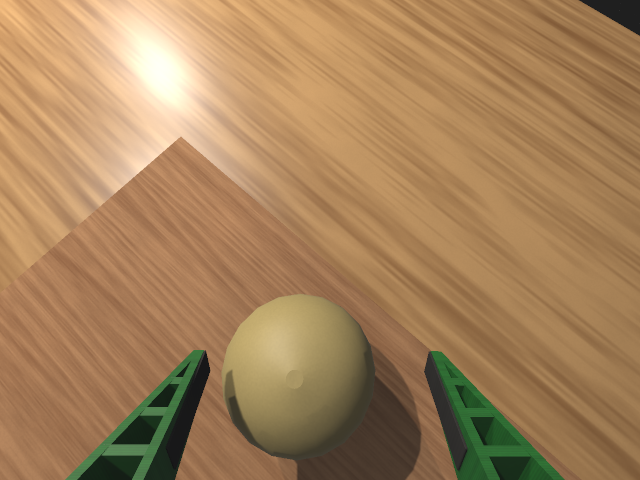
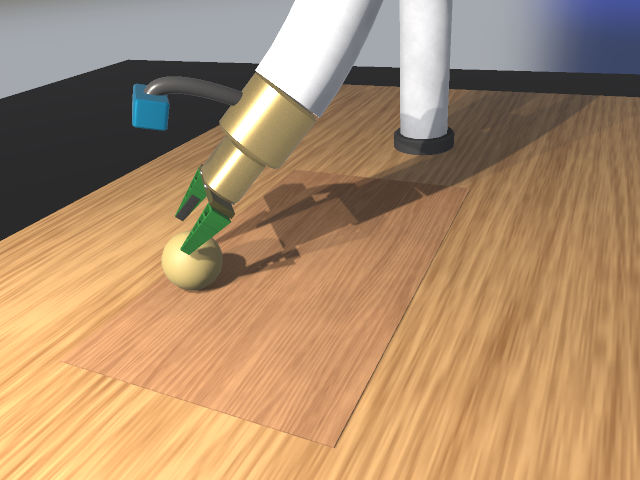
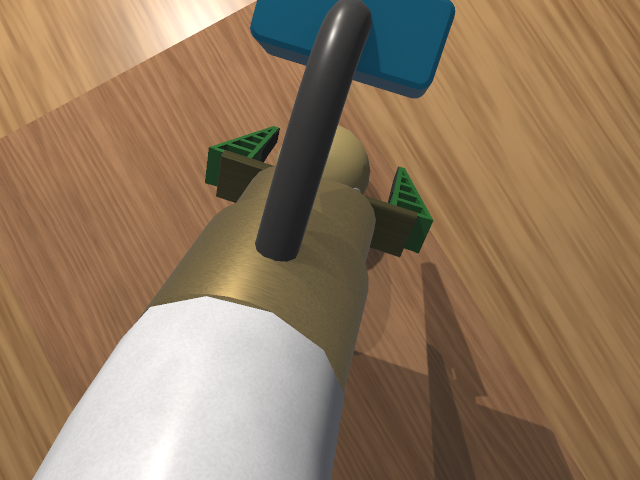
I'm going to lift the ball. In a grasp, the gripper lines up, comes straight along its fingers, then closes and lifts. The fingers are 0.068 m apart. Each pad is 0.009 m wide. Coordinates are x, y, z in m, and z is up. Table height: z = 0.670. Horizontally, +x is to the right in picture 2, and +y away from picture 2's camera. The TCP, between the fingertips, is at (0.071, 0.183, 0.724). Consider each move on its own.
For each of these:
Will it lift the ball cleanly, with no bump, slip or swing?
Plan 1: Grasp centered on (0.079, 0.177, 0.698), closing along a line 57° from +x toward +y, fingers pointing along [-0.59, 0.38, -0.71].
Yes
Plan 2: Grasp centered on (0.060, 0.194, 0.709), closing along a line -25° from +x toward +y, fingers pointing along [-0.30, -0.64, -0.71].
No
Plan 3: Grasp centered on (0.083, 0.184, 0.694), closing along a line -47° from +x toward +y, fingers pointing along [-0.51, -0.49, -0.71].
Yes
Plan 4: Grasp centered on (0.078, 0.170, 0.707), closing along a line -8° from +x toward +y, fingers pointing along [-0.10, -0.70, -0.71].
Yes
